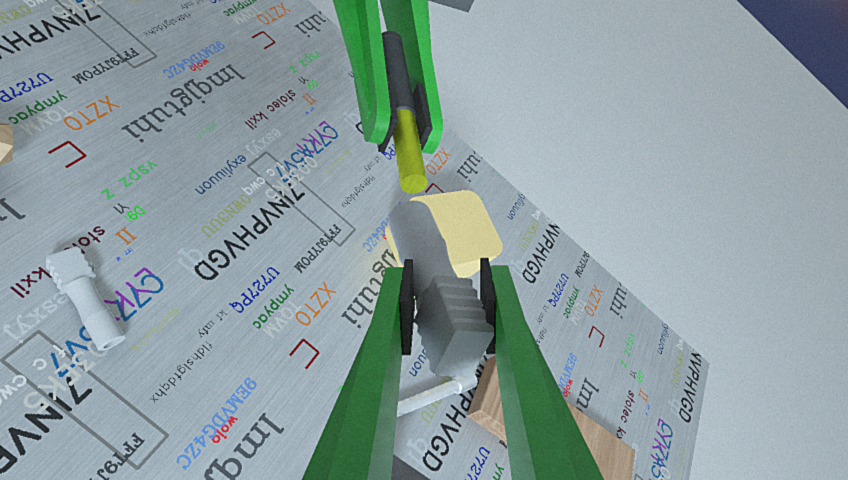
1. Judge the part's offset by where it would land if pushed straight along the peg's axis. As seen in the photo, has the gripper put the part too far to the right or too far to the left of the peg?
It has put it too far to the left.
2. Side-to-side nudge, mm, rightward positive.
2.7 mm
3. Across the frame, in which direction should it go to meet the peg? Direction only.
right
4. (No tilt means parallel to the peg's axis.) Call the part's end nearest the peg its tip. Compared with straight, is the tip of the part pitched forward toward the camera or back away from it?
The tip is pitched back away from the camera.
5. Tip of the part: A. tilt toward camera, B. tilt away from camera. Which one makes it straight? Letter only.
A
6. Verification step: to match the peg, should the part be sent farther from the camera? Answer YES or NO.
NO
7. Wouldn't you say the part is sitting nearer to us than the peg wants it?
No
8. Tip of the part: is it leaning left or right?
Left.
